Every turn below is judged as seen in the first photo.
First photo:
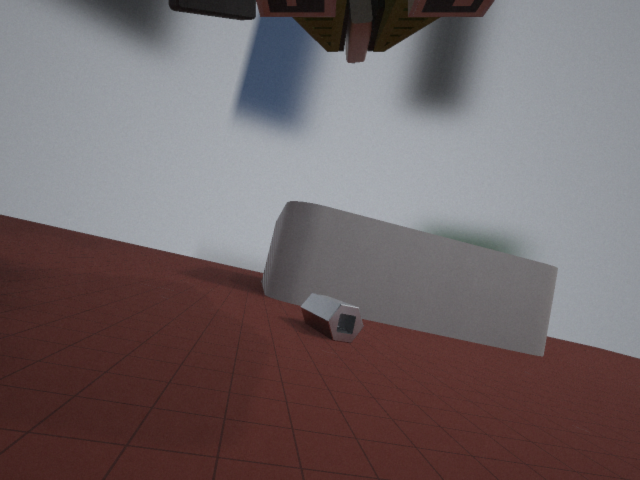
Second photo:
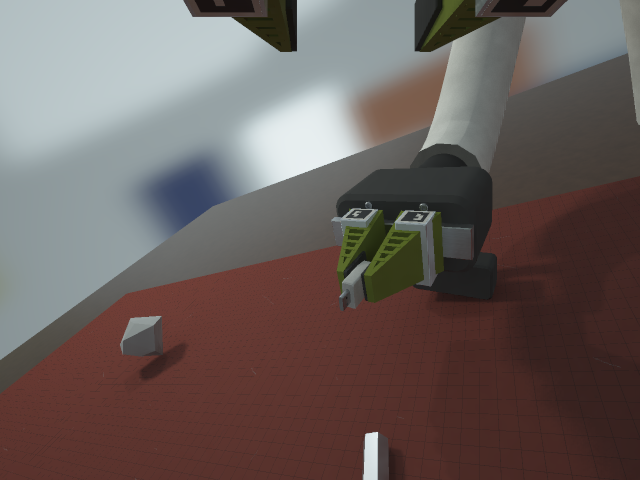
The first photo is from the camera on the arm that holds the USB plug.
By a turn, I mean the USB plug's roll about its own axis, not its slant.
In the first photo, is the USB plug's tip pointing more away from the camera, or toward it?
Away
